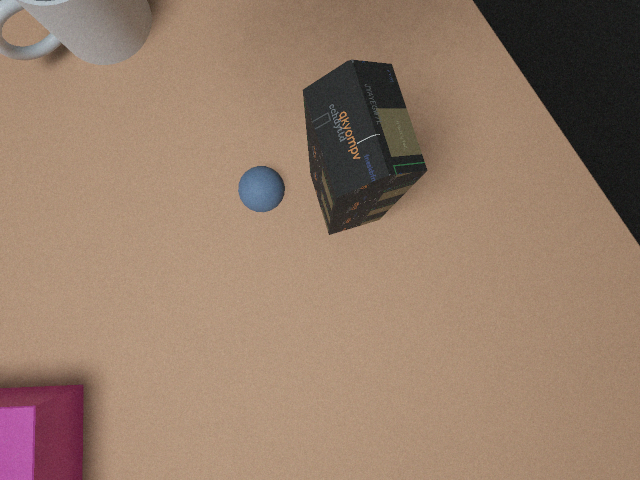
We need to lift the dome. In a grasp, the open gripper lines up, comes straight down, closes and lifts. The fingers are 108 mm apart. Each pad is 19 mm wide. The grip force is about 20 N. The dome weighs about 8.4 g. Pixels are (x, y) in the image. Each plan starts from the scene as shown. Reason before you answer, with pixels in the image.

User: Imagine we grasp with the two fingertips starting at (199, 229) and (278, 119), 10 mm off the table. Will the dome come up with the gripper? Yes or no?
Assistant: Way in: clear.
The fingers overlap it by 6 mm from their tips.
They meet a corner or a slope.
That's too steep for friction to hold.
Answer: No

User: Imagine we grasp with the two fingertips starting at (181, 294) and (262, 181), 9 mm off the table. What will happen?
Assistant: Way in: a finger hits the dome at (261, 178).
Answer: A finger hits the dome on the way in.
